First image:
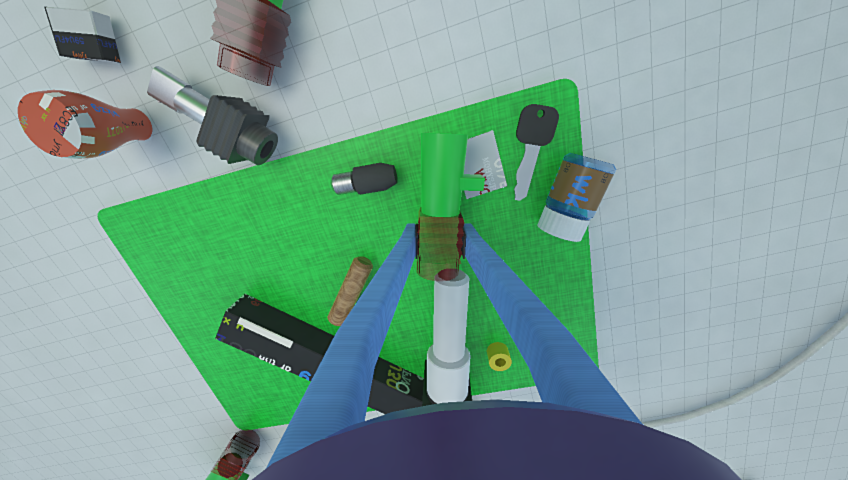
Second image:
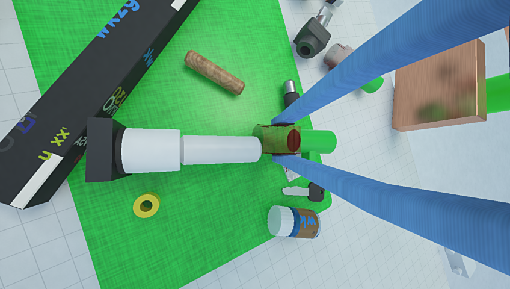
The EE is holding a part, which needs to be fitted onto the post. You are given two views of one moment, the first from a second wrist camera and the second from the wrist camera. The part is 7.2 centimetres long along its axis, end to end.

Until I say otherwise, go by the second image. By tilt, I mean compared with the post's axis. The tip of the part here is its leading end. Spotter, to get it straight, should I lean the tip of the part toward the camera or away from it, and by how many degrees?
Away from the camera, 2°

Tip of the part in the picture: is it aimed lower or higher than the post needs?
higher

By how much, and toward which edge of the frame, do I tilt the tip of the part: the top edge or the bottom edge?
2° toward the bottom edge

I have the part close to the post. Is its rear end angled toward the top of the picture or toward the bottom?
Bottom

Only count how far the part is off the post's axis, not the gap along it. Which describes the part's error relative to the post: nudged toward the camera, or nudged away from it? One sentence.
It's nudged away from the camera.

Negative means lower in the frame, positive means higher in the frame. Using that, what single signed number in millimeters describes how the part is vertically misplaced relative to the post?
+7.8 mm

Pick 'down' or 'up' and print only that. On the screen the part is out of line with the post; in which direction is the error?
up
